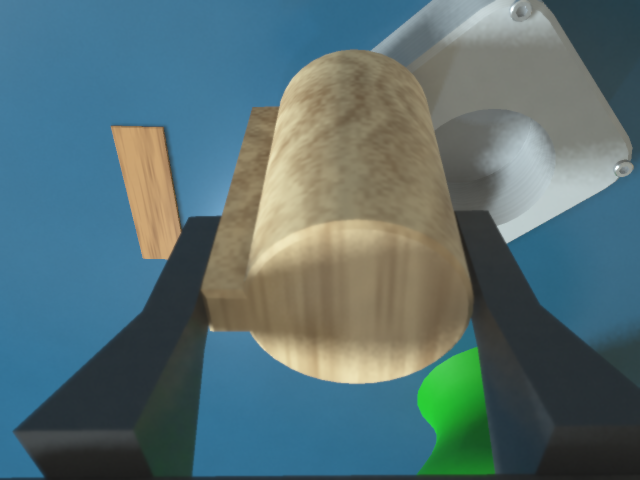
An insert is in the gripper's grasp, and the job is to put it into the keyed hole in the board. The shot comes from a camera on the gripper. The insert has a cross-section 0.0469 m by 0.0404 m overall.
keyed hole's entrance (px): [480, 174]
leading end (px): [353, 121]
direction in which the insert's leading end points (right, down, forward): [0.04, -0.63, 0.77]
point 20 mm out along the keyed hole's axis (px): [496, 216]
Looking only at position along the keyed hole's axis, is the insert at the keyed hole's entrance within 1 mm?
yes
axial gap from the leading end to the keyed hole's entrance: 0.7 mm
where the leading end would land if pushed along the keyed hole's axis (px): [352, 120]
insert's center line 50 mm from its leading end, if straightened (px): [359, 241]
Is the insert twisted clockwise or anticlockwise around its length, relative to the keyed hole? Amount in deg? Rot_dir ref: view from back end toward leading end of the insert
clockwise, 39.5°
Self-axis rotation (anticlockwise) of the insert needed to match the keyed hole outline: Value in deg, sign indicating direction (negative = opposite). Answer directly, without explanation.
39.5
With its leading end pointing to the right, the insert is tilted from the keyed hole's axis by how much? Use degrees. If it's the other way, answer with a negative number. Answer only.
0.9
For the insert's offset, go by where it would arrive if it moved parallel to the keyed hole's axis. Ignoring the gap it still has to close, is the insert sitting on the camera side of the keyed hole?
Yes
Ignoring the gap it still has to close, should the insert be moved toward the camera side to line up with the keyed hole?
No
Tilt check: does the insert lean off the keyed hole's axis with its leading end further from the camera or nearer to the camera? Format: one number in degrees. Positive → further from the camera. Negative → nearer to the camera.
1.2
